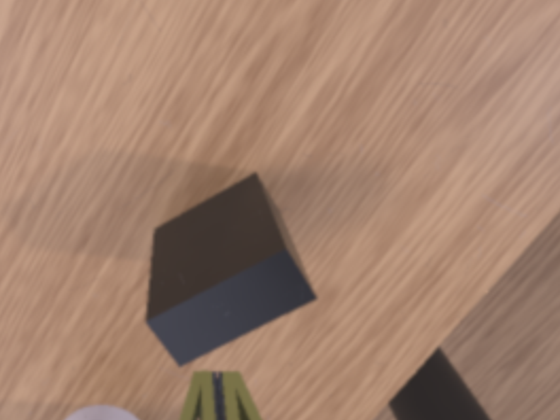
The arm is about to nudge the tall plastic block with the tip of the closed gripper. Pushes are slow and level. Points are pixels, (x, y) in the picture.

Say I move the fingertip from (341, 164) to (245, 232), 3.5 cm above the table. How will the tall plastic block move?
It slides along with almost no turn.
